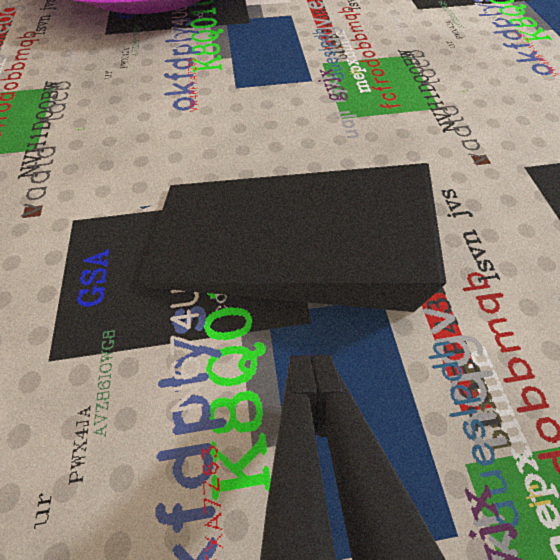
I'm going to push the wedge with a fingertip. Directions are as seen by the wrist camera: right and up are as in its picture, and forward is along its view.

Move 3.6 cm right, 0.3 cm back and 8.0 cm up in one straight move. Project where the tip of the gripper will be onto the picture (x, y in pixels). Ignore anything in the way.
(427, 122)

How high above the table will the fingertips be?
5.1 cm

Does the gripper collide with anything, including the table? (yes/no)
no
